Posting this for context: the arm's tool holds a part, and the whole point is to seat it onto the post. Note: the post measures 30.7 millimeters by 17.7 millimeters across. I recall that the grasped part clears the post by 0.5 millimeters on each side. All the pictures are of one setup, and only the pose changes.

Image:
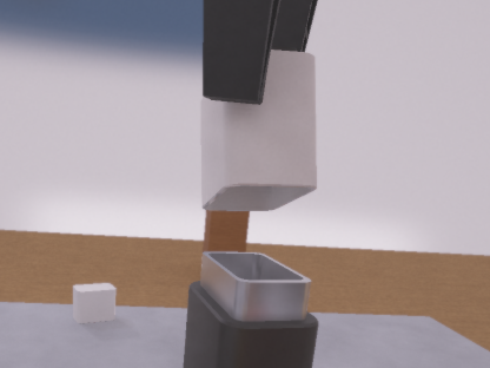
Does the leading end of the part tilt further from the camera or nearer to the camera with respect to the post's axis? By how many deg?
15° nearer

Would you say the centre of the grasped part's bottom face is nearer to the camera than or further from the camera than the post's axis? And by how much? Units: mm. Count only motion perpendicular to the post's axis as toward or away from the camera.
4.2 mm further

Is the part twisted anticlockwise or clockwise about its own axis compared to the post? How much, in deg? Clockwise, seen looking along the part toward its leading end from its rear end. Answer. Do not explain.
6° clockwise

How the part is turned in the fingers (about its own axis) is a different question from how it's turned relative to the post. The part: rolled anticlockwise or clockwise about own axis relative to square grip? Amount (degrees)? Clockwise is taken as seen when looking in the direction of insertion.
27° anticlockwise

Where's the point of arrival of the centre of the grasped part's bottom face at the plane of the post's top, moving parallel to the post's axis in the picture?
(246, 261)

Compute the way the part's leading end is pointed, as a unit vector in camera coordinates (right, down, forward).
[0.01, 1.00, -0.01]

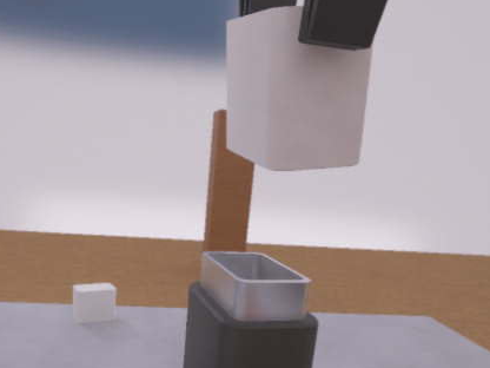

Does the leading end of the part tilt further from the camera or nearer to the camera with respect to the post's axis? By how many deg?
10° further

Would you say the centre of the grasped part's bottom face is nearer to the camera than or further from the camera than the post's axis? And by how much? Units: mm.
2.2 mm further

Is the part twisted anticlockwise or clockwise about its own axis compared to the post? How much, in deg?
1° clockwise

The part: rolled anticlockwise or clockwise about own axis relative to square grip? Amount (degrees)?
3° anticlockwise

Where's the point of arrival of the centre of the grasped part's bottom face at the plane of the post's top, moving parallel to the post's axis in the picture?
(273, 265)

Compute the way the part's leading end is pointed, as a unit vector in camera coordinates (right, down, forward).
[0.02, 0.91, 0.42]

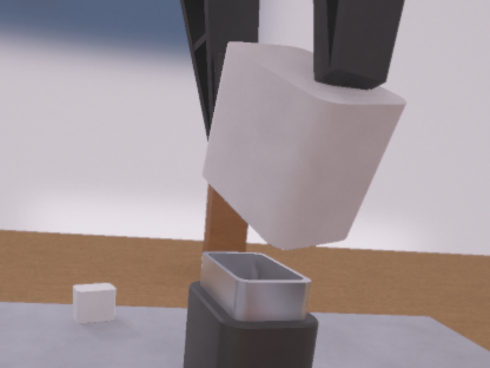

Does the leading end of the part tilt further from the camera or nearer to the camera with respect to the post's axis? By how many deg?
22° further

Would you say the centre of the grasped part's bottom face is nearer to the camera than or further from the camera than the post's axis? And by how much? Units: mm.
5.6 mm nearer

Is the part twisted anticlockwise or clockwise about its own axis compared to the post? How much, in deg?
15° anticlockwise

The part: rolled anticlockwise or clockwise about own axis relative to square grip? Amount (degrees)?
0°

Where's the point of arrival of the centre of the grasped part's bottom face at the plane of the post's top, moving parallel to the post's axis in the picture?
(262, 271)

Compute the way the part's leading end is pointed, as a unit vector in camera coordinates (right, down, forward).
[-0.17, 0.77, 0.62]

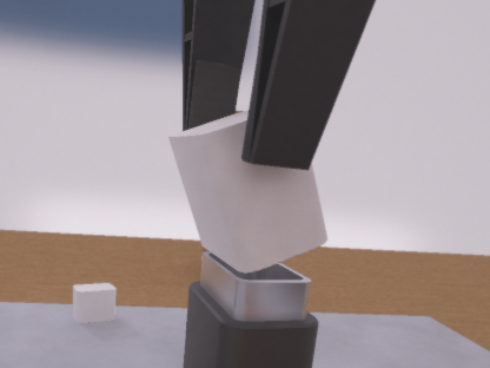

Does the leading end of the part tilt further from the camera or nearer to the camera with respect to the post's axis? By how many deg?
9° further

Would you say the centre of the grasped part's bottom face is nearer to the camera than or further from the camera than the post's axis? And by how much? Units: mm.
2.1 mm nearer

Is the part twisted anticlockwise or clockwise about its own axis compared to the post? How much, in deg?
1° anticlockwise

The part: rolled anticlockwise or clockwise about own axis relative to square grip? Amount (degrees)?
0°

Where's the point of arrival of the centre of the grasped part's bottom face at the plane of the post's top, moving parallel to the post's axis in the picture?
(256, 267)

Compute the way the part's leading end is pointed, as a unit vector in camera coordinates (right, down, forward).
[0.29, 0.89, 0.34]

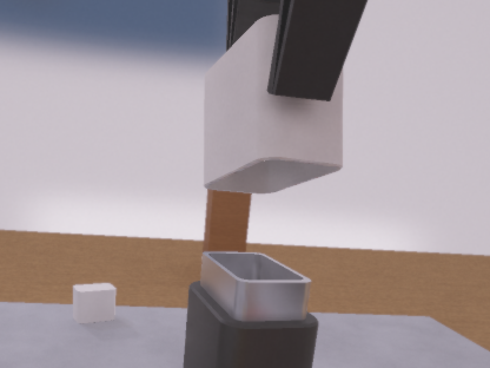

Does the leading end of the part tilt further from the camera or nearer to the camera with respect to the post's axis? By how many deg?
15° nearer

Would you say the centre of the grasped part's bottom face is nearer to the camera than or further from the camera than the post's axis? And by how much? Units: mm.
2.0 mm further

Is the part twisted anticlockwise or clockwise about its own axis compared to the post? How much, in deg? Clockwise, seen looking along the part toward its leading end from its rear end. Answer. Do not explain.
7° anticlockwise

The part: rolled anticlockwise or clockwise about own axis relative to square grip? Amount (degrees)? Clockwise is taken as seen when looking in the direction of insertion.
13° anticlockwise

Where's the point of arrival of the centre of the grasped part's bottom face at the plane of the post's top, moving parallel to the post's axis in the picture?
(257, 264)

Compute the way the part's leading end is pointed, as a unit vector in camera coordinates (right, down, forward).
[-0.01, 1.00, 0.00]

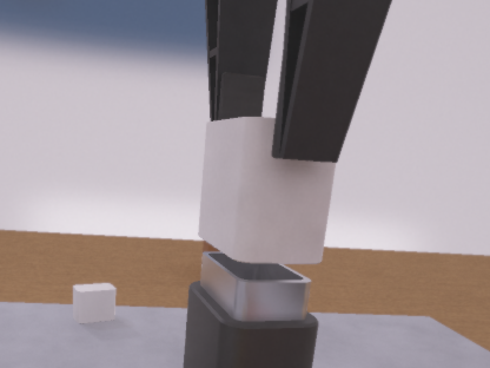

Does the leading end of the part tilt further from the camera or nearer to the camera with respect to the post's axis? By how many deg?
0°

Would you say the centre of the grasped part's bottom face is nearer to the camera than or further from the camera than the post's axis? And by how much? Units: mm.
0.0 mm

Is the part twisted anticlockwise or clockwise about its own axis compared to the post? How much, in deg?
0°

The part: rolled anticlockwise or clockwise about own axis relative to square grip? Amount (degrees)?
0°

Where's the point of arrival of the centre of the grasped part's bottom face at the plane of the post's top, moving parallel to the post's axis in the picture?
(252, 265)

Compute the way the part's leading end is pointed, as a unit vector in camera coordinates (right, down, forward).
[-0.07, 0.96, 0.26]

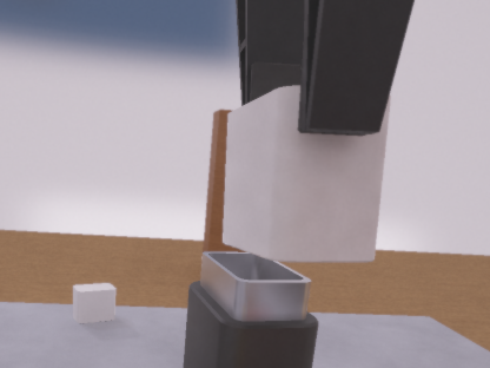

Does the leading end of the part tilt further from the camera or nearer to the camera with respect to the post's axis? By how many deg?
4° nearer

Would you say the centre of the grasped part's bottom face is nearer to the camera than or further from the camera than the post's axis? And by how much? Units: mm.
15.1 mm nearer

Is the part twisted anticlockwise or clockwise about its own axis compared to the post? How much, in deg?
1° clockwise

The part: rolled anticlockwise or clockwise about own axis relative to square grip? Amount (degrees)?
7° anticlockwise

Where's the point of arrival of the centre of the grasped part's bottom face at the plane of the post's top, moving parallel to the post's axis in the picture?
(285, 284)

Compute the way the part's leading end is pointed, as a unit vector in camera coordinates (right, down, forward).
[-0.03, 0.98, 0.18]

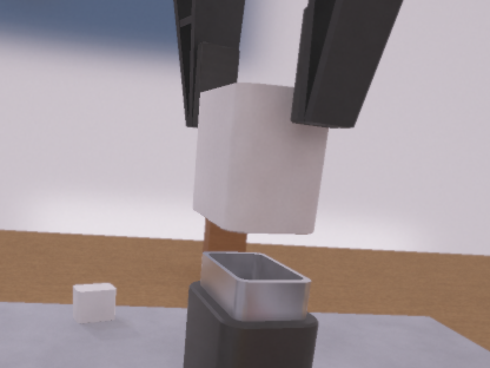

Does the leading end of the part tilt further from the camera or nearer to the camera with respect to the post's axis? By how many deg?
2° further

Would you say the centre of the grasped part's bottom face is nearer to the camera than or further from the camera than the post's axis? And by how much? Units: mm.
0.9 mm further

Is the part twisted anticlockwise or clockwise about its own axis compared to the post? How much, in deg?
1° clockwise

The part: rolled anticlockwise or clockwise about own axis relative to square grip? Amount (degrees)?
15° clockwise

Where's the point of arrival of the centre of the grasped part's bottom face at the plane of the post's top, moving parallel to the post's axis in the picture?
(243, 263)

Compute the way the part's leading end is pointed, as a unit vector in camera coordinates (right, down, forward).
[-0.07, 0.95, 0.29]
